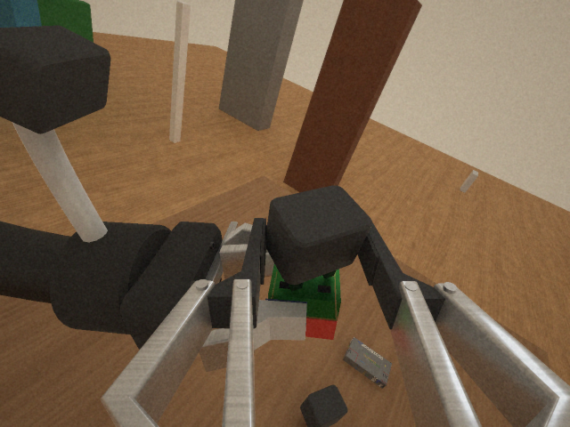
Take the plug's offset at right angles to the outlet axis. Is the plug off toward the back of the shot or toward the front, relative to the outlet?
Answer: Toward the back

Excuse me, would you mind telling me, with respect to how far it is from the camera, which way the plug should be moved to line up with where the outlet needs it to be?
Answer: Nearer the camera

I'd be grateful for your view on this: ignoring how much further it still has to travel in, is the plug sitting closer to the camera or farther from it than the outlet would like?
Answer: farther

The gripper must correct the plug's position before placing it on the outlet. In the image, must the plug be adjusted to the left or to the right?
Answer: To the right

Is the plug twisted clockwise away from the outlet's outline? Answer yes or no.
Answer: No

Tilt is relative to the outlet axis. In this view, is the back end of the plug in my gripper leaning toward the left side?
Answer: No

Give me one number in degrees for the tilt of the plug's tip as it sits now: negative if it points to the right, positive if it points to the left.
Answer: +8.0°

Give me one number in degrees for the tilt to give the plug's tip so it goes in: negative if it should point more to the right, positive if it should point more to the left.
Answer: -8.0°

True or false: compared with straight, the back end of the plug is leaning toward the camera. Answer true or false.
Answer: true

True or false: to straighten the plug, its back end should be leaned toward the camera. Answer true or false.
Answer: false

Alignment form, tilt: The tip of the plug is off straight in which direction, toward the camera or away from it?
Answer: The tip is off straight by 7.9° away from the camera.
